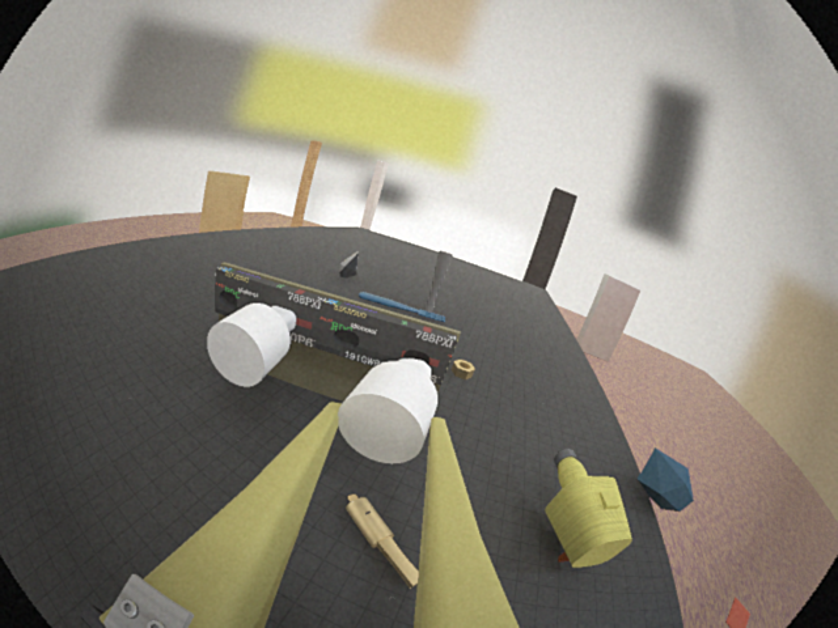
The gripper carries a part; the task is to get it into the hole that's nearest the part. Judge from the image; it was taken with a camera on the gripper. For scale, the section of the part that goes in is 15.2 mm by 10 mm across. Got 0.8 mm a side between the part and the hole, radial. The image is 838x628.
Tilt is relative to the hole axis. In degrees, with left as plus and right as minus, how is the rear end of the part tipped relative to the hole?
+10.2°
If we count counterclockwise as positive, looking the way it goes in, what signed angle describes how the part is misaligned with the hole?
9.8°
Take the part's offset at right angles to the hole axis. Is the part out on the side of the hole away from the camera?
No
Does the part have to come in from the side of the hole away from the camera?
No
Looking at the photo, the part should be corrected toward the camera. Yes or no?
No
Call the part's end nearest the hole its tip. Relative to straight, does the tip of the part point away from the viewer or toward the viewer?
away
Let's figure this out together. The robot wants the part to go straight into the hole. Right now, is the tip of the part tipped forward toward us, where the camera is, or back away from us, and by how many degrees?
Back away from us, 1.5 degrees.
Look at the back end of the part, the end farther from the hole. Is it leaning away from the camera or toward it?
Toward it
